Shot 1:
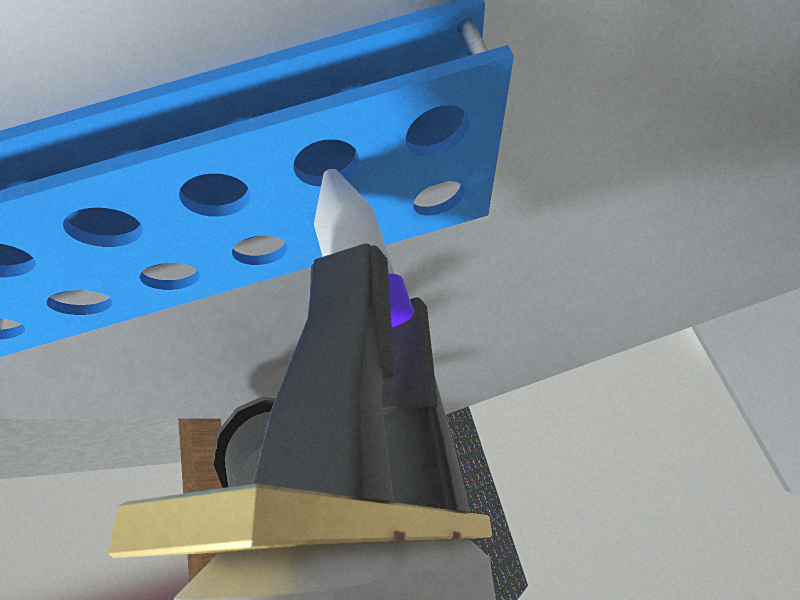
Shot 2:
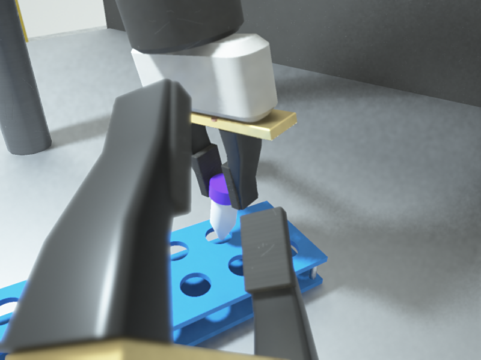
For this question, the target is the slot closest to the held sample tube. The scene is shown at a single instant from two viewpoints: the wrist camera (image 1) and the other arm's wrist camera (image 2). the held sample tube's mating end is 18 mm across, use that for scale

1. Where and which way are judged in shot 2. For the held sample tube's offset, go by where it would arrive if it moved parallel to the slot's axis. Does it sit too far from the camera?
No.
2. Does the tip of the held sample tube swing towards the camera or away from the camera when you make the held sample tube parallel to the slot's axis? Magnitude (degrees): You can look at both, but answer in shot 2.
4° towards
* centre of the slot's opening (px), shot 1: (326, 164)
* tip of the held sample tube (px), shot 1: (330, 173)
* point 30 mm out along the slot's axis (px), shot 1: (348, 249)
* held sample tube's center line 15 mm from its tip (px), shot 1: (343, 215)
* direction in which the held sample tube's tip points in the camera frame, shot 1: [-0.29, -0.91, 0.31]
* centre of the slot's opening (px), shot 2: (218, 235)
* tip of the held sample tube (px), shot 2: (221, 237)
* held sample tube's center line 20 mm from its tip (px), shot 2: (223, 217)
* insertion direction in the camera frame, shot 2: [-0.03, 0.84, 0.54]
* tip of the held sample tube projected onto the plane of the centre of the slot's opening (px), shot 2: (221, 238)
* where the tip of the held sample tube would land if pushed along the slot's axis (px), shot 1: (330, 172)
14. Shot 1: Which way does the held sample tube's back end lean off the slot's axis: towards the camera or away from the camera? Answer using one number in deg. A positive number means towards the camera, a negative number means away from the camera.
-5
